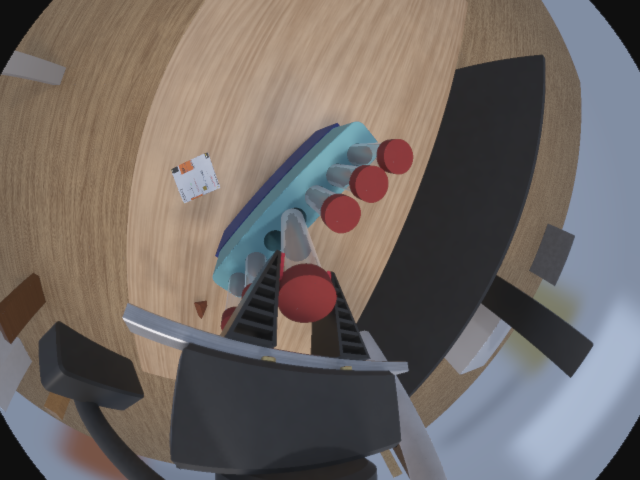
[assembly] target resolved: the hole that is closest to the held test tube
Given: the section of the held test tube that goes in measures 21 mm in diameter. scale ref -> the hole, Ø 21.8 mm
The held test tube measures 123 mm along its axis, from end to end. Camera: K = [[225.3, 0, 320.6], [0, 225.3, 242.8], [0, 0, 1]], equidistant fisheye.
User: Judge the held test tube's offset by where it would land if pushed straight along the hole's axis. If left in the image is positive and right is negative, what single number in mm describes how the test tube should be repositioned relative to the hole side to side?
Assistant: -3.3 mm
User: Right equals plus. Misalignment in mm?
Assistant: -3.3 mm
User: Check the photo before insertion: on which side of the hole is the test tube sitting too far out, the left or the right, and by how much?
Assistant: The left, 3.3 mm
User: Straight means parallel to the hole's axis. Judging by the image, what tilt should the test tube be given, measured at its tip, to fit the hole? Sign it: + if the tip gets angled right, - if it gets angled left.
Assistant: -6°
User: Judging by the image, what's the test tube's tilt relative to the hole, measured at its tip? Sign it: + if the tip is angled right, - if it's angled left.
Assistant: 6°
